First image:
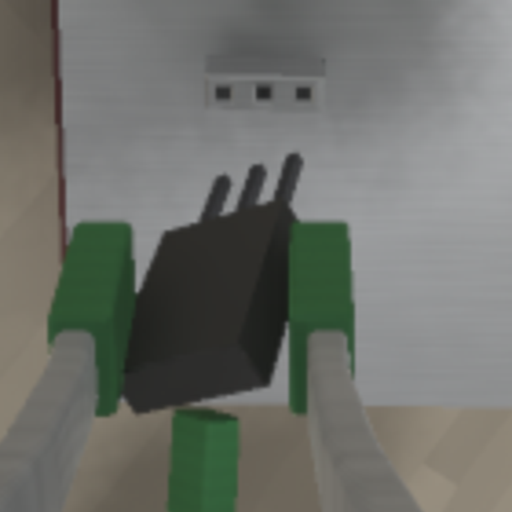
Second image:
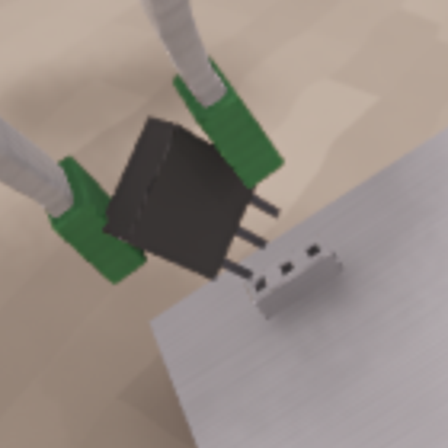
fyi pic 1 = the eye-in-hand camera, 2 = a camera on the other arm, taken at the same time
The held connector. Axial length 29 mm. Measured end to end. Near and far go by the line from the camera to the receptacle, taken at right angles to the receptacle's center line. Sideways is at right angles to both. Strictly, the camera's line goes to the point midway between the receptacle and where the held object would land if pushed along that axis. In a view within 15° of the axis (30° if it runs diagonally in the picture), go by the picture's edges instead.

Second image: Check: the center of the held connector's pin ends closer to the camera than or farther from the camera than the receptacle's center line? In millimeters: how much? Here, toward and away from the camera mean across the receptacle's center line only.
3.4 mm closer
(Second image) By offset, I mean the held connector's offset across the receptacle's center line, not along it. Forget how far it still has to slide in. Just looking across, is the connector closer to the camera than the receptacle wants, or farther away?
closer
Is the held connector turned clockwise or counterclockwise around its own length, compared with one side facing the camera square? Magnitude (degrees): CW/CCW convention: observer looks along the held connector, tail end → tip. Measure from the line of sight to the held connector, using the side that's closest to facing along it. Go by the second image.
6° counterclockwise
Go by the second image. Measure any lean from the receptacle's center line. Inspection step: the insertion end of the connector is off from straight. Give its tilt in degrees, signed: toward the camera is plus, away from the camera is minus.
-9°
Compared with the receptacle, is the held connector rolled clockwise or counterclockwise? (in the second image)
Counterclockwise
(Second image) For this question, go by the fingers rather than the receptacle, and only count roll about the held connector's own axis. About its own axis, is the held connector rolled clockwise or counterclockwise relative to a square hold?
Counterclockwise
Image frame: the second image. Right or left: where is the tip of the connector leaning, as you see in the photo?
right
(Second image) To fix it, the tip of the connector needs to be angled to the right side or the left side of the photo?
It needs to be angled to the left side.
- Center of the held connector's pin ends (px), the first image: (259, 169)
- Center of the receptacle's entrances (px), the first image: (263, 94)
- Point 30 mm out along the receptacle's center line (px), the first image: (257, 247)
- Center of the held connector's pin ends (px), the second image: (262, 243)
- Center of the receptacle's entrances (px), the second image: (286, 267)
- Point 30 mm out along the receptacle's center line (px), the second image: (195, 152)
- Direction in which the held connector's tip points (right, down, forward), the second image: [0.55, 0.23, 0.80]
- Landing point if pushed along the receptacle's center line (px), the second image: (292, 282)
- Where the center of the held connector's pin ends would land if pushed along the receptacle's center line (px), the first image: (261, 119)
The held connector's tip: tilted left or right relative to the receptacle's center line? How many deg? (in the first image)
13° right
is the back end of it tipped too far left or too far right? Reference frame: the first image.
left
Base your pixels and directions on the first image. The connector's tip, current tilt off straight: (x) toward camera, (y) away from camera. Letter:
x
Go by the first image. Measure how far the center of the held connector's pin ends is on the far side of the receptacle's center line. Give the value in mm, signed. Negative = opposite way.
3.5
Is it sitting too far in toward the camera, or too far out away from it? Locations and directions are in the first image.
Too far out away from it
